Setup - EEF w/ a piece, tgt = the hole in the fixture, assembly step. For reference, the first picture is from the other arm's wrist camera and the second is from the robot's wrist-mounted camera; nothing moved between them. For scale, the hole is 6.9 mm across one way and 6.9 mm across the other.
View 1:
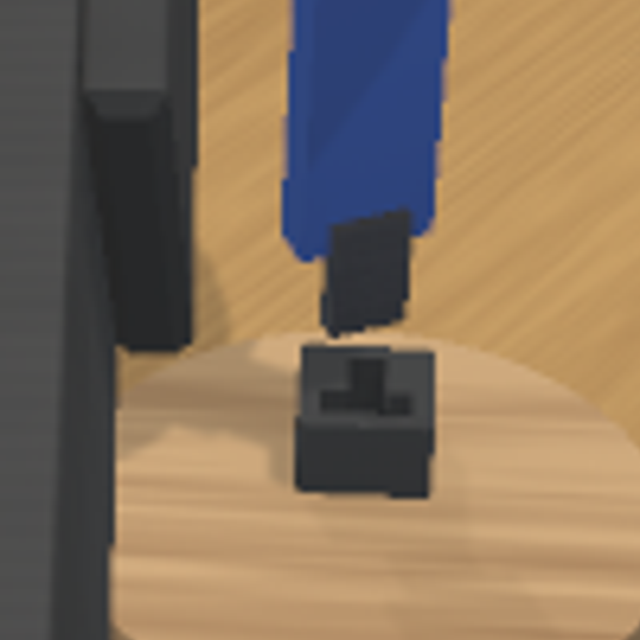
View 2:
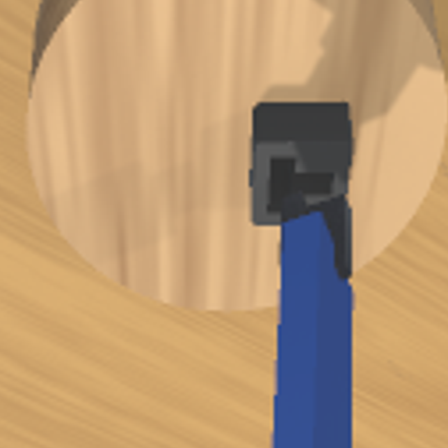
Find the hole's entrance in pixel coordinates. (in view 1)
(367, 386)
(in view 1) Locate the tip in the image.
(351, 307)
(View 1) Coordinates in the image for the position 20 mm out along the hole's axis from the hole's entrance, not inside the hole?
(382, 164)
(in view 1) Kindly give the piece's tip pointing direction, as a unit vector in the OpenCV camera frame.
[-0.04, 0.81, 0.59]
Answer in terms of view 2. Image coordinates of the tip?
(320, 210)
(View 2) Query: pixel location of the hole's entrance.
(300, 184)
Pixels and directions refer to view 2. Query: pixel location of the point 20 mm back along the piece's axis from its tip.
(316, 349)
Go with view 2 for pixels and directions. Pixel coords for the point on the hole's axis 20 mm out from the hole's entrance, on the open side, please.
(310, 317)
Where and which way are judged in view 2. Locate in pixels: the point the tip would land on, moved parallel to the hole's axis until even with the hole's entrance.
(317, 172)
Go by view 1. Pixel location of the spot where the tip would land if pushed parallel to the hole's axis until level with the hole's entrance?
(347, 372)
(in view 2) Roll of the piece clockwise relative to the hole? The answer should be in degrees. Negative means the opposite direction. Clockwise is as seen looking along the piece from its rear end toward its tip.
-24
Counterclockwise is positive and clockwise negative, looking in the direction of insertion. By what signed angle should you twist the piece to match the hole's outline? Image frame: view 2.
-24°
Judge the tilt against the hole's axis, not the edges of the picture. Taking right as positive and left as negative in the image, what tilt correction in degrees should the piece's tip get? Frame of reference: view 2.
-4°
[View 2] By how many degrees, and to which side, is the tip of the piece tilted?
4° to the right
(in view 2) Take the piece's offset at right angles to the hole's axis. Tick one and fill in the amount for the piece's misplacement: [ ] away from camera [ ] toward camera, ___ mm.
Toward camera, 1.2 mm
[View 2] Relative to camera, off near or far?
Near
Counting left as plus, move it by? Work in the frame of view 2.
1.8 mm
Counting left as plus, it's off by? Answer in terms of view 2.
-1.8 mm
